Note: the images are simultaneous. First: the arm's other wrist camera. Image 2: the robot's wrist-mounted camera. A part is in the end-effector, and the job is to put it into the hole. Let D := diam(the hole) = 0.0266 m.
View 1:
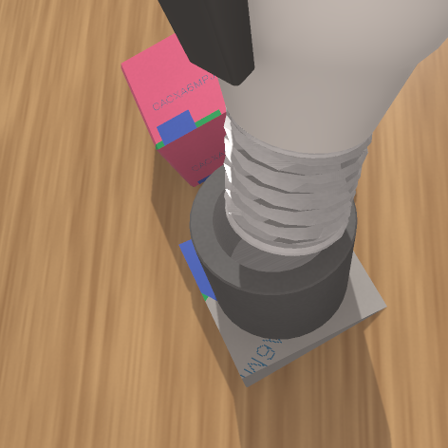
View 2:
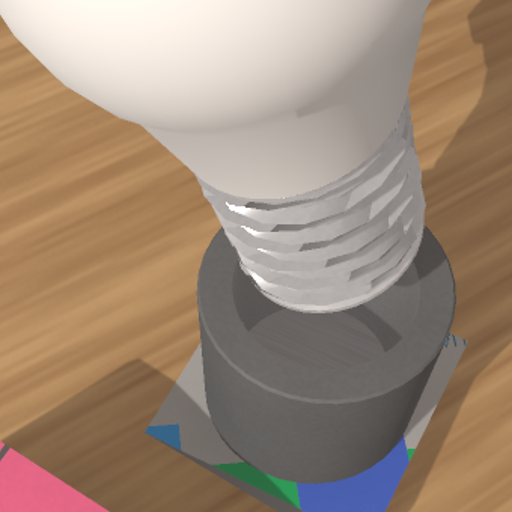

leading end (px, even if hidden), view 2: (330, 234)
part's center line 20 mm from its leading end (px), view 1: (298, 131)
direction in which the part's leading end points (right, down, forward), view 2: [0.31, 0.34, 0.89]
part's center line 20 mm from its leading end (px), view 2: (299, 136)
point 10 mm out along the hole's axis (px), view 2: (332, 243)
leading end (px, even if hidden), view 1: (286, 211)
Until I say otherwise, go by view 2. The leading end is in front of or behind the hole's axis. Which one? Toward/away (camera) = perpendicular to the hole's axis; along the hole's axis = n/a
behind
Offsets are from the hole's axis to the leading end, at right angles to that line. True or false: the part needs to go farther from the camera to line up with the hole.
False
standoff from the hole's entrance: 6.4 mm
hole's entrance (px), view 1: (273, 216)
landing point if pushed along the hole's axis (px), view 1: (287, 226)
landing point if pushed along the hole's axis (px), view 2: (326, 262)
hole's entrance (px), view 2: (325, 286)
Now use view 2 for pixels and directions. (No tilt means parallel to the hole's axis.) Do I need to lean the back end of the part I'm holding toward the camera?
No.
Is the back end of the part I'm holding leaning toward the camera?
Yes.
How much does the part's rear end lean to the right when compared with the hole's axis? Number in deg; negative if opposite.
-16
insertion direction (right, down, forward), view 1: [-0.03, 0.39, 0.92]
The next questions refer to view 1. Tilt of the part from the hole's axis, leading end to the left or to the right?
left
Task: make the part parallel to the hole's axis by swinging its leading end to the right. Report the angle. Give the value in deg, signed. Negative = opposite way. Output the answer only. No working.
9
